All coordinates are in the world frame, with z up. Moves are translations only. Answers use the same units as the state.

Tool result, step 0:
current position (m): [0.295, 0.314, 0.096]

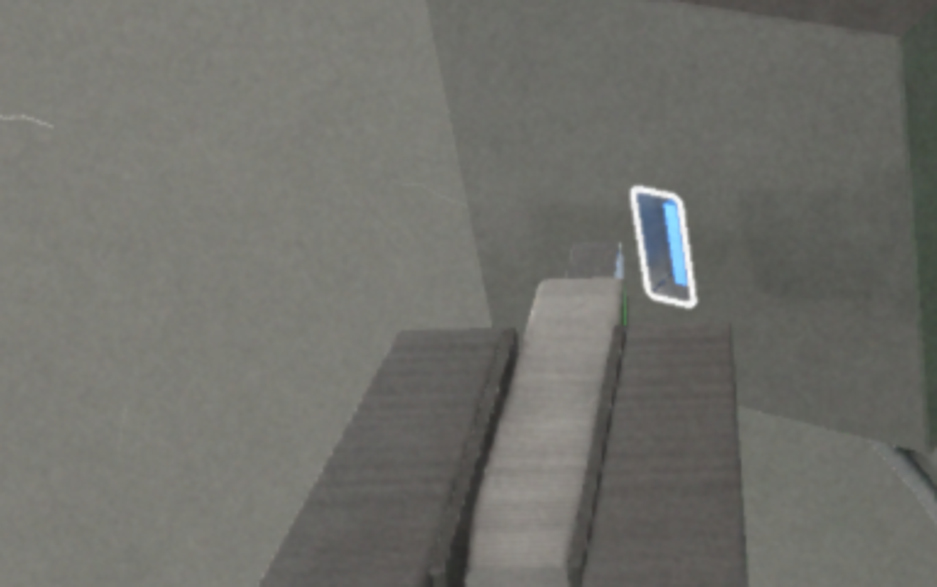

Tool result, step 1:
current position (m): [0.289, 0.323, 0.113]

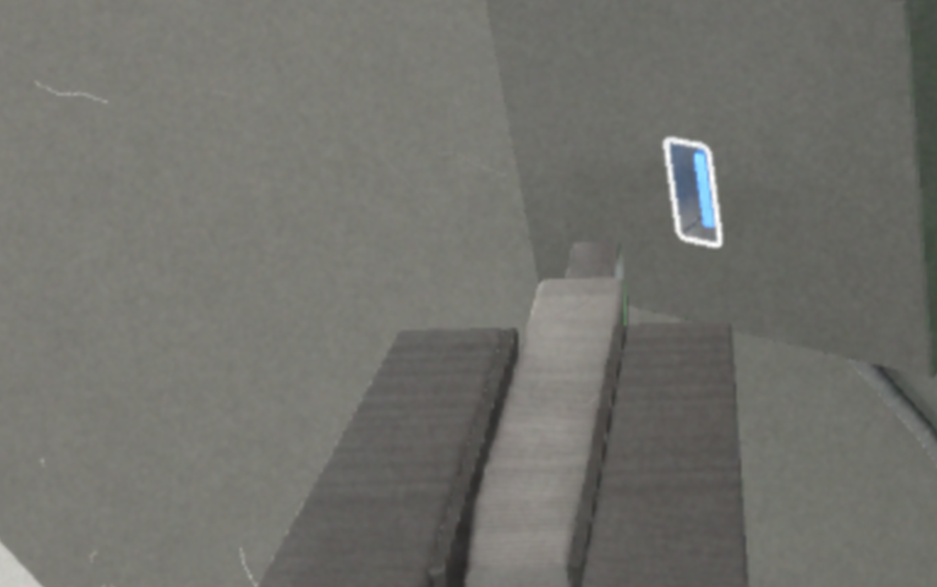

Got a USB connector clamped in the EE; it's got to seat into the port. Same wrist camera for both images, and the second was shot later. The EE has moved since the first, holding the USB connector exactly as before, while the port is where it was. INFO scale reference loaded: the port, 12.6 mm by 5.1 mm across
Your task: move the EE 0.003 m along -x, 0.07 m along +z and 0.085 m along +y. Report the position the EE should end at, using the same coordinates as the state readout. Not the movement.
[0.286, 0.408, 0.183]
